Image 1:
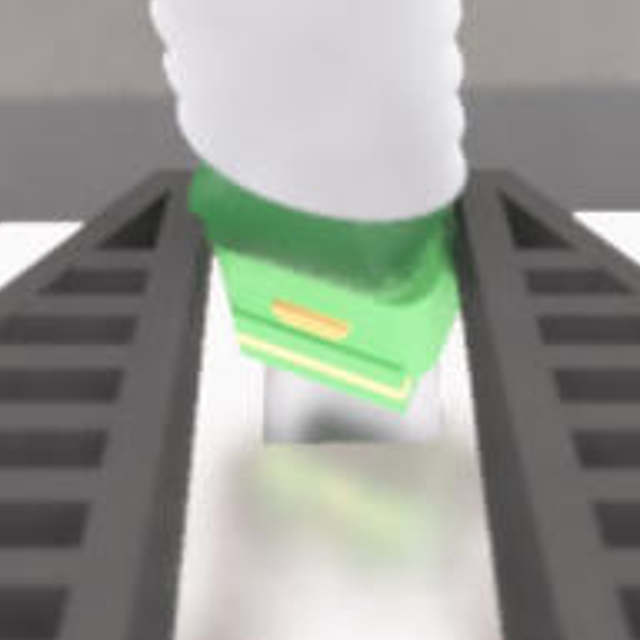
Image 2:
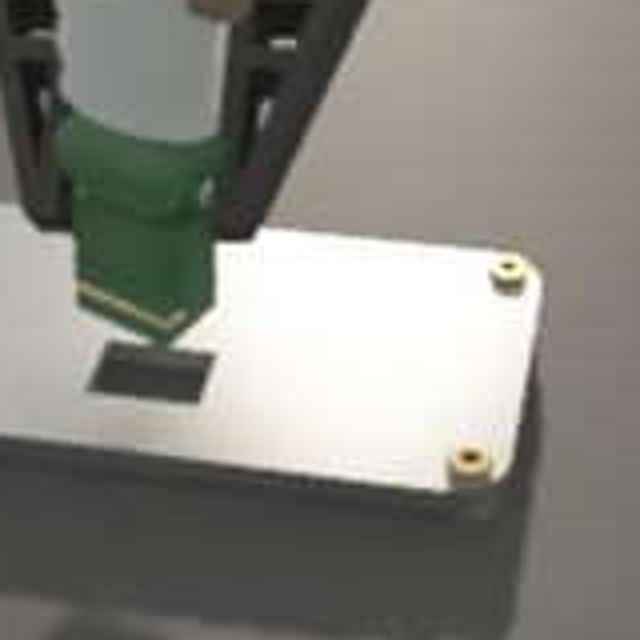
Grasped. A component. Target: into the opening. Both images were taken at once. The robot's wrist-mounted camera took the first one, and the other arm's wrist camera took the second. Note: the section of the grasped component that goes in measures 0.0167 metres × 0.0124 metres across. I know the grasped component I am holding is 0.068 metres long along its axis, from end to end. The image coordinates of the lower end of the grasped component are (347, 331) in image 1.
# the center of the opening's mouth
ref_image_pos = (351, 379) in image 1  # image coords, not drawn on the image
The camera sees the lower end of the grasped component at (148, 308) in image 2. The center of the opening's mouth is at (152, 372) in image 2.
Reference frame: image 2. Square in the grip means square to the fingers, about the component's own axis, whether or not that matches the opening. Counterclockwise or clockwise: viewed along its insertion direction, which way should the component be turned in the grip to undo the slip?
It should be turned counterclockwise in the grip.
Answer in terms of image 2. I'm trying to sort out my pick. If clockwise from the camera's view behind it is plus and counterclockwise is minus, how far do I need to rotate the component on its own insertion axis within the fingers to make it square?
-23.2°
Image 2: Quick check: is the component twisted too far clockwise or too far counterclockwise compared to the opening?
clockwise
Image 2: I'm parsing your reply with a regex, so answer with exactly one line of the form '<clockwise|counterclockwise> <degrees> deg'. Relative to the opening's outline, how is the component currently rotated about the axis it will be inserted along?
clockwise 22.9 deg
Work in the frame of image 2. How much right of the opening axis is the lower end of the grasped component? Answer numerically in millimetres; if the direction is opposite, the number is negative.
0.0
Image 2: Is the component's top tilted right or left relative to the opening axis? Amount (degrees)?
0.9 degrees right
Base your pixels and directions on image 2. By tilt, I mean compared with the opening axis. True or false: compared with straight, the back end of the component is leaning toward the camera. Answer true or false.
true
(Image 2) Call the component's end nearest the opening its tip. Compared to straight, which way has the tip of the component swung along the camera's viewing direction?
Away from the camera
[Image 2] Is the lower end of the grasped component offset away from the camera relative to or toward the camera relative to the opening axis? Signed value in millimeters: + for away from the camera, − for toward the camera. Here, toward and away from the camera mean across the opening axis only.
0.0
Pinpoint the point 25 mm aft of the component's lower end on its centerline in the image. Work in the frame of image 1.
(328, 200)
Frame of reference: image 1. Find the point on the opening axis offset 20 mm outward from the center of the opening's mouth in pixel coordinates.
(344, 295)
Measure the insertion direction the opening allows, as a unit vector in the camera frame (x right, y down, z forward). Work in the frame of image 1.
[0.05, 0.55, 0.83]
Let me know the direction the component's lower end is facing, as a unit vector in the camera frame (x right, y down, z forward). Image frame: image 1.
[0.08, 0.59, 0.80]
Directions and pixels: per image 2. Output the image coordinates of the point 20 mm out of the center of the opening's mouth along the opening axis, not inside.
(145, 262)
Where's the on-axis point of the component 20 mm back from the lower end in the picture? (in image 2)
(142, 195)
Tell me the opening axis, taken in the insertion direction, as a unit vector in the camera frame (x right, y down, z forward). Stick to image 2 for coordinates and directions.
[0.04, 0.74, 0.68]
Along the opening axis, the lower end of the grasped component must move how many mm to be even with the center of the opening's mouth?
11.9 mm
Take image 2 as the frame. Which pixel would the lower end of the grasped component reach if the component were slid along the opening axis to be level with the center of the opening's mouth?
(152, 372)
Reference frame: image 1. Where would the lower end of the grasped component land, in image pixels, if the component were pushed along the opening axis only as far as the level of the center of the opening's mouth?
(351, 379)
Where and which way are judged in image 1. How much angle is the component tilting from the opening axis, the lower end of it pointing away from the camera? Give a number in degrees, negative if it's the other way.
-2.8
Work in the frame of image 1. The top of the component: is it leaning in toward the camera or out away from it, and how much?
Out away from the camera, 2.8 degrees
